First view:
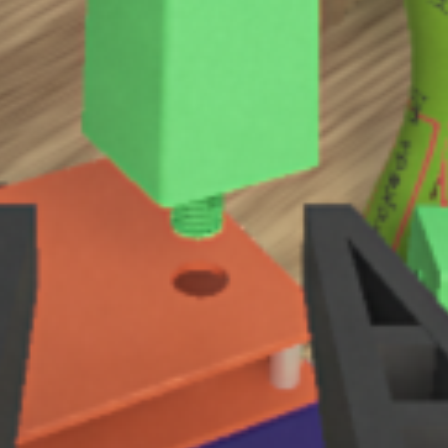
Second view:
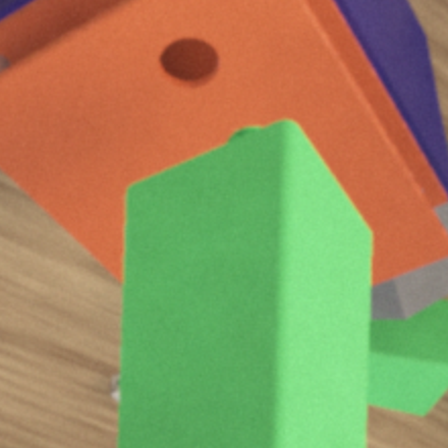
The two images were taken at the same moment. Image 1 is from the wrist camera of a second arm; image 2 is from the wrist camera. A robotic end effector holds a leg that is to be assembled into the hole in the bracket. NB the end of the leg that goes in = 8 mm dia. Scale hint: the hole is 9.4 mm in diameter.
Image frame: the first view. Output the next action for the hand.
Swing the leg's tail end 3.5° toward the viewer, pivoting on its tip. Shift the leg 0.8 mm to the right and 9.1 mm away from the viewer. Then slide it straight in.
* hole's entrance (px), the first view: (199, 279)
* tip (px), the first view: (196, 225)
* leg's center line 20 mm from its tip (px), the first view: (199, 104)
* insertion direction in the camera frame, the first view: [-0.02, 0.80, 0.60]
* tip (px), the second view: (253, 145)
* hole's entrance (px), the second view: (189, 63)
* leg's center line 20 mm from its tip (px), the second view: (249, 251)
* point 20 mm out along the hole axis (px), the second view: (190, 157)
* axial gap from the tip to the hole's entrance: 16.9 mm
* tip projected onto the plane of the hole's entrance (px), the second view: (248, 66)
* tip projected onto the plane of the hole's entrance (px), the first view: (193, 314)

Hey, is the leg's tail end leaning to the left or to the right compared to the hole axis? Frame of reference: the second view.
left

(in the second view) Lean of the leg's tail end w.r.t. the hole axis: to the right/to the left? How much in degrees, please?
3.5° left
